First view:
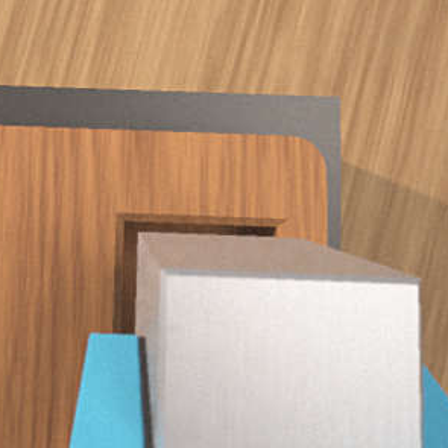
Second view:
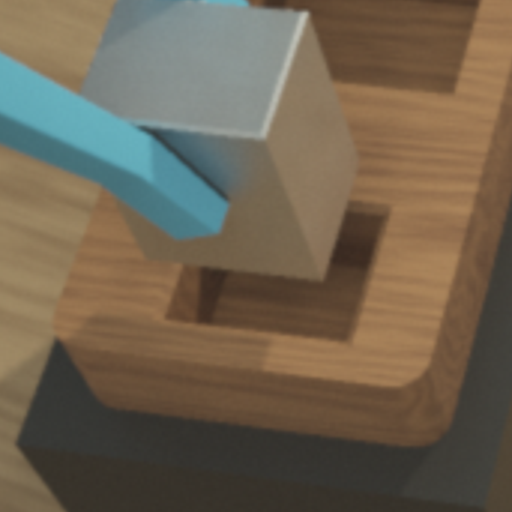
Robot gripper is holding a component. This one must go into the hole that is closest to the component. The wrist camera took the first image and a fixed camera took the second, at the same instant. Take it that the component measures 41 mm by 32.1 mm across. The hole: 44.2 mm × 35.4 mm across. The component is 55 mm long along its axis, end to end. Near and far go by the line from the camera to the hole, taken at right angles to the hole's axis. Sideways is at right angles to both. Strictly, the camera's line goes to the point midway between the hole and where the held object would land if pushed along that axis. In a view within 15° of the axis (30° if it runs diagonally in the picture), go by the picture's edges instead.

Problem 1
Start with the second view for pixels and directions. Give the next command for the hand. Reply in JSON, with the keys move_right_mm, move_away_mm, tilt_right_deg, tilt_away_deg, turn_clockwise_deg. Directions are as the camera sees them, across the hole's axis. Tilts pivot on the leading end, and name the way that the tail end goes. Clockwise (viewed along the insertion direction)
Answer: {"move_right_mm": -0.8, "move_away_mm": 0.9, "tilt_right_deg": 0, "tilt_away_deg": 0, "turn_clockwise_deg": 0}
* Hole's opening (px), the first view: (200, 324)
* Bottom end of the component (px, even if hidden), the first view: (217, 341)
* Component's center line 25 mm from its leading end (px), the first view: (242, 378)
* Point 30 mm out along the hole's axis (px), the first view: (222, 357)
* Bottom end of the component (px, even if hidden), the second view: (255, 212)
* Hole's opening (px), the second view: (273, 262)
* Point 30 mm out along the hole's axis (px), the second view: (242, 191)
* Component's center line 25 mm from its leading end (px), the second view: (226, 147)
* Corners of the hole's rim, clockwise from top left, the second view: (205, 190), (383, 210), (344, 338), (161, 315)
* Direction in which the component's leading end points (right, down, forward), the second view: [0.05, 0.51, 0.86]
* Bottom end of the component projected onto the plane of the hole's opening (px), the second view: (277, 264)
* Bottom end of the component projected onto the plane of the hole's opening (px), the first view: (201, 319)
